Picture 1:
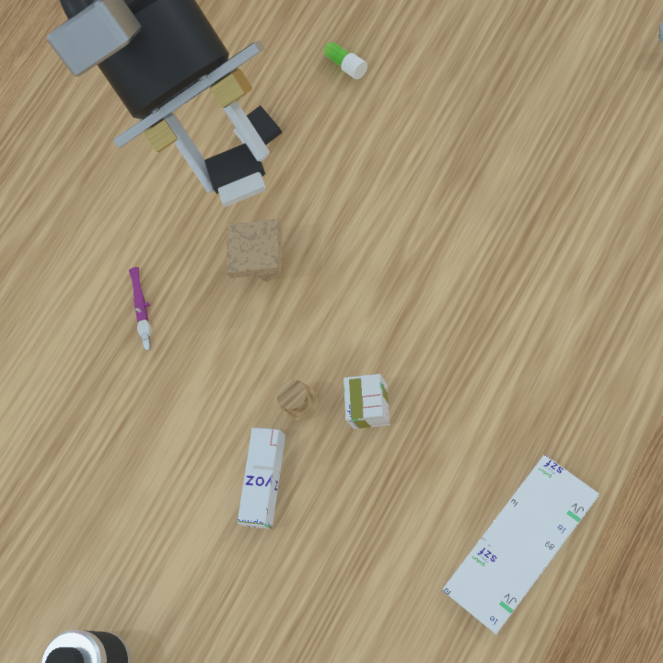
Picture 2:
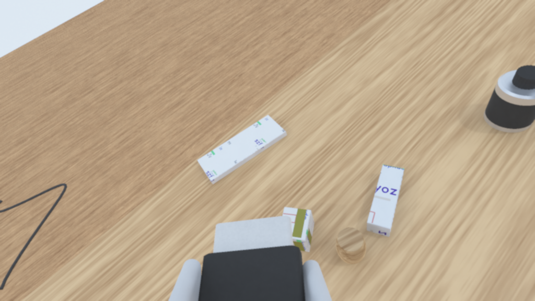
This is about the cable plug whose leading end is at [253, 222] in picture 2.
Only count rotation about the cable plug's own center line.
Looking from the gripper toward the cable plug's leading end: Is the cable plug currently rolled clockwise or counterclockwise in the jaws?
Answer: counterclockwise
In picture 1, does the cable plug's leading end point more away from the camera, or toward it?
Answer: toward
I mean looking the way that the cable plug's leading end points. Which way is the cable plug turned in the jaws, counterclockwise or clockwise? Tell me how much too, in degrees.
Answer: 16.5° counterclockwise
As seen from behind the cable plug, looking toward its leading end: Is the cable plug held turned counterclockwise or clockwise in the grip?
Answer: counterclockwise
